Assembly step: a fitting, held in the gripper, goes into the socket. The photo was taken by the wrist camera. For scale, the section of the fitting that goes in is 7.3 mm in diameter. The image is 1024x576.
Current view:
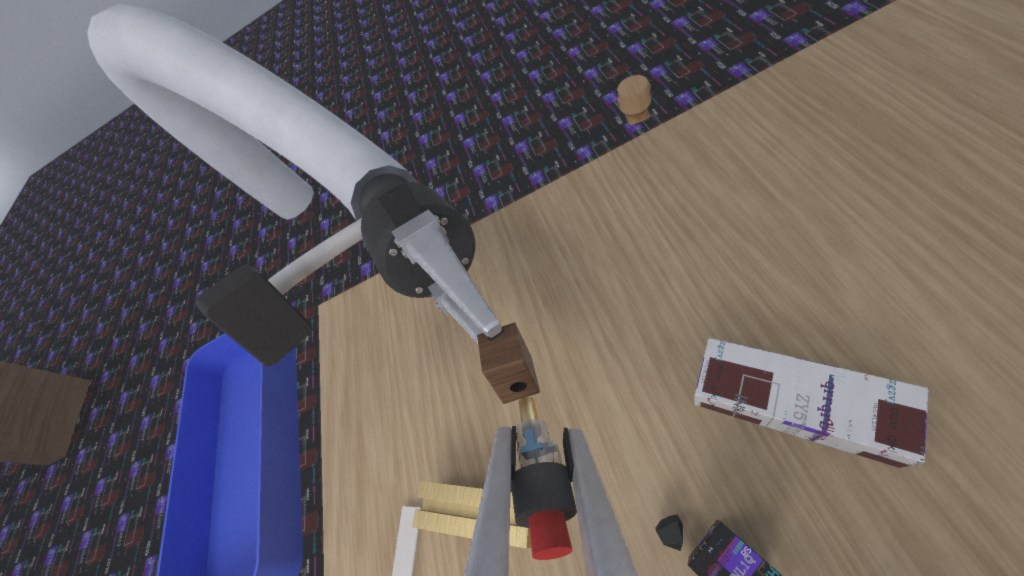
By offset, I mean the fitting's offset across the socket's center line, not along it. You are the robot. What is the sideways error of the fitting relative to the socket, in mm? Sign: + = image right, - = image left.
+2 mm
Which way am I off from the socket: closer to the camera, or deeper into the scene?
Closer to the camera.
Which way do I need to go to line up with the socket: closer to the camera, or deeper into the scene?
Deeper into the scene.
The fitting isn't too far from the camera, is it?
No, it isn't.
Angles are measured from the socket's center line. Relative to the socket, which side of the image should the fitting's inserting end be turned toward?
Left
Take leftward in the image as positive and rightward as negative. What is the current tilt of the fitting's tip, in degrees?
-2°
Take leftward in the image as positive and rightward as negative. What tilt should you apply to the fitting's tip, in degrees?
2°
